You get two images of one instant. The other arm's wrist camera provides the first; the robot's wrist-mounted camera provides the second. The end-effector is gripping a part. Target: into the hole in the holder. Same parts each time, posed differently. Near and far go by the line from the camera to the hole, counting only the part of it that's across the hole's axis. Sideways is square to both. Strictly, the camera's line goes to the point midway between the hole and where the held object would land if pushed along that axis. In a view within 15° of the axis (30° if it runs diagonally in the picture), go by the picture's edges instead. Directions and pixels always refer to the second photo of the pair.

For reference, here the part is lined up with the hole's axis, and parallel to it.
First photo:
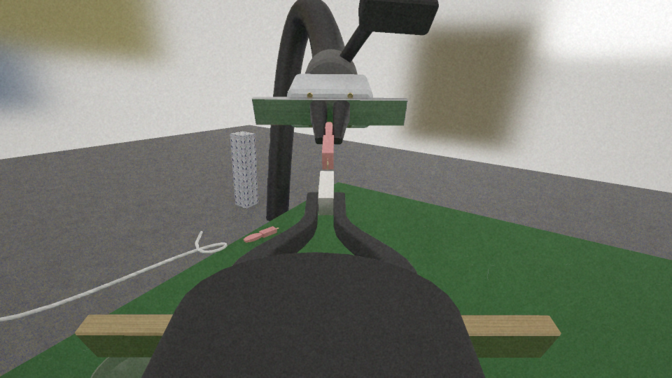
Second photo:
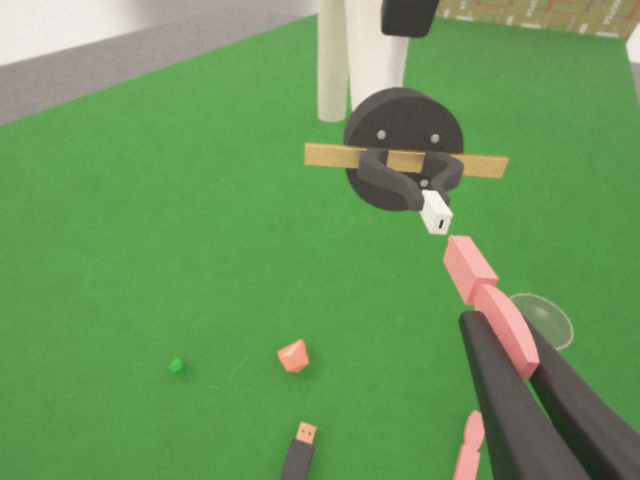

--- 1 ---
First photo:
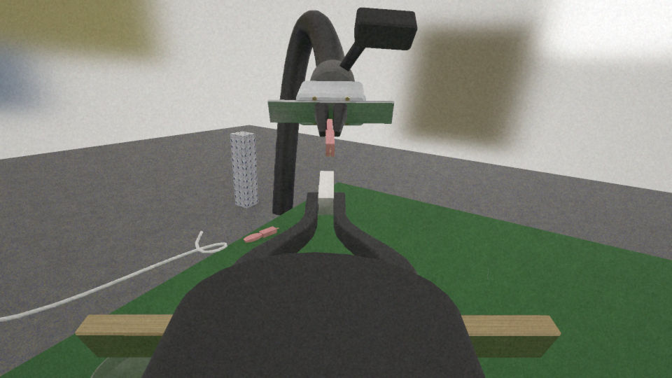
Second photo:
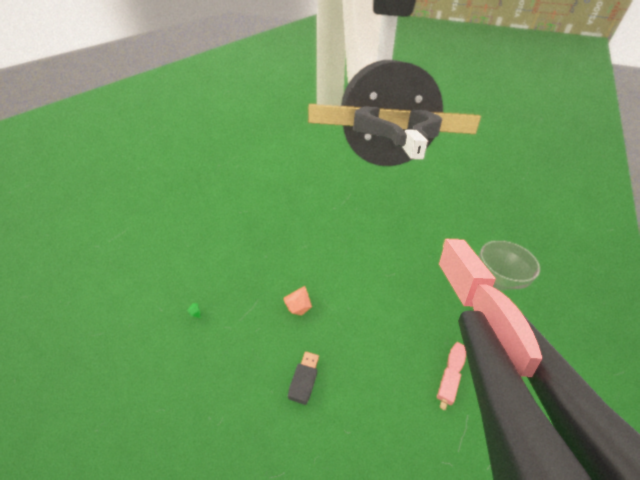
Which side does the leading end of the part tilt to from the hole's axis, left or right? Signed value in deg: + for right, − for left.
-1
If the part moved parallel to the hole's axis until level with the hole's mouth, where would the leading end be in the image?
[410, 184]
